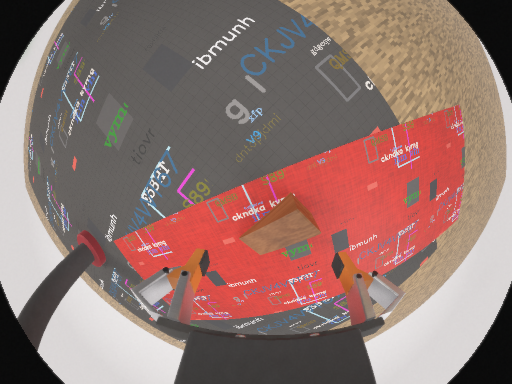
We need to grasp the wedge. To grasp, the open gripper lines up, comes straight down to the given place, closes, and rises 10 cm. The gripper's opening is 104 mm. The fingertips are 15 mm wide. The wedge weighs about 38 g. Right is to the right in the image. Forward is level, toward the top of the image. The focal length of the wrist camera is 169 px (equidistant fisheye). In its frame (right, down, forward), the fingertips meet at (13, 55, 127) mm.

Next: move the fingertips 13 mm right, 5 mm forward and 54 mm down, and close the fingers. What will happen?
It's held firmly, and lifts cleanly.

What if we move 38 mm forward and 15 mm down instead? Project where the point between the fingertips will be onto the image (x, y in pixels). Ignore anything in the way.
(274, 210)

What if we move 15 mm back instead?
(271, 272)

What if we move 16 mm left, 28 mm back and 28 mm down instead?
(254, 261)

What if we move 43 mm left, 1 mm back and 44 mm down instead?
(229, 230)

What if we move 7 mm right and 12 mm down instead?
(279, 251)

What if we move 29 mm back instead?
(270, 282)

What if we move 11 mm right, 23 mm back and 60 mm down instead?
(279, 239)

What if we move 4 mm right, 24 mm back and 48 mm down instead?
(273, 246)
